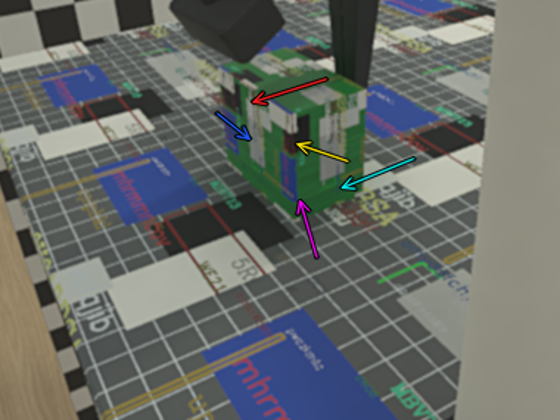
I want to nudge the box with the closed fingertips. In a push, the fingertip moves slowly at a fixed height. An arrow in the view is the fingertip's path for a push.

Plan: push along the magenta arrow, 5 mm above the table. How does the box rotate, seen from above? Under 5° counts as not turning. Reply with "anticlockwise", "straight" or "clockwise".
straight
